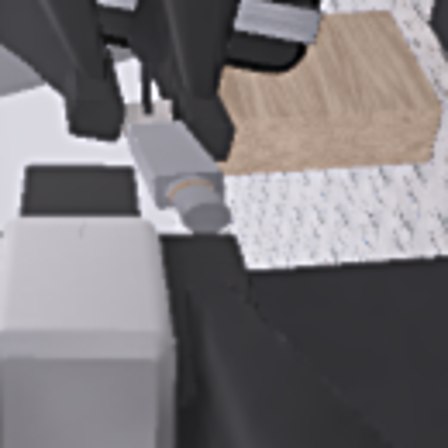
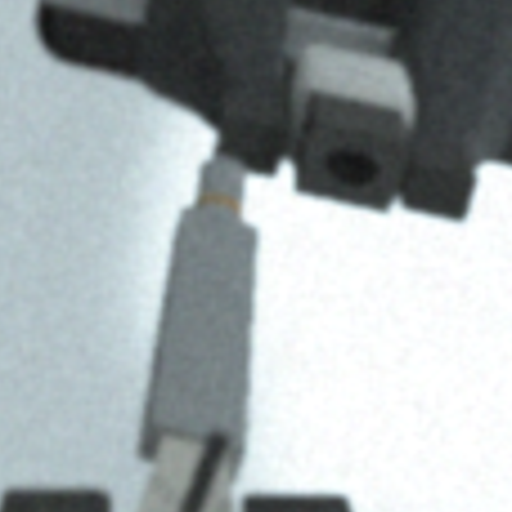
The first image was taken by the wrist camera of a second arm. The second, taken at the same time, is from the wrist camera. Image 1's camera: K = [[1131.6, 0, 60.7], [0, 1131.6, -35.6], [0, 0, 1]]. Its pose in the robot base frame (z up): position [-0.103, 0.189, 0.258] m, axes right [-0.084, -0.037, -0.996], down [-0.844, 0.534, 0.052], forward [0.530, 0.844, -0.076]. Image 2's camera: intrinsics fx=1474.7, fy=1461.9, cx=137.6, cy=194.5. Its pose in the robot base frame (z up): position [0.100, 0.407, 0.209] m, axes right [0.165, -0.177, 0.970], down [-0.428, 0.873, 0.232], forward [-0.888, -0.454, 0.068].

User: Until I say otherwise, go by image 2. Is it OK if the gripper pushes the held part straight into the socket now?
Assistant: Not yet. Tilt the held part's back end 11° nearer to the camera, pivoting on its tip. Twist it 4° anticlockwise, as seen from its back end. Shift the held part 15.7 mm to the right. Then slide it straight in.

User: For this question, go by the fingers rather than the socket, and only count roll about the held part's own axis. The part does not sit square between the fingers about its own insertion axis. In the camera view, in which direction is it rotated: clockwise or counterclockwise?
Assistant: Clockwise
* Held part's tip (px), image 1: (207, 218)
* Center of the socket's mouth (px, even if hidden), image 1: (79, 205)
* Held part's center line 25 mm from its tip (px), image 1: (179, 174)
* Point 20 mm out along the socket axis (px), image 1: (80, 141)
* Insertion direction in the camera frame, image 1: [-0.02, 0.22, -0.98]
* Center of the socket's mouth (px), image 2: (351, 167)
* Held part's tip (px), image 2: (223, 170)
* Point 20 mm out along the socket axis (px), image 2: (355, 216)
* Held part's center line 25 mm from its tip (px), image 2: (211, 276)
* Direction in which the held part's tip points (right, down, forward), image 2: [0.10, -0.48, 0.87]
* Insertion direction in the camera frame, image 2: [0.11, -0.29, 0.95]
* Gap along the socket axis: 3.5 mm
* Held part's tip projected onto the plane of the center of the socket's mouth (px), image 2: (225, 163)
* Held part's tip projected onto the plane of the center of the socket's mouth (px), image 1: (211, 231)
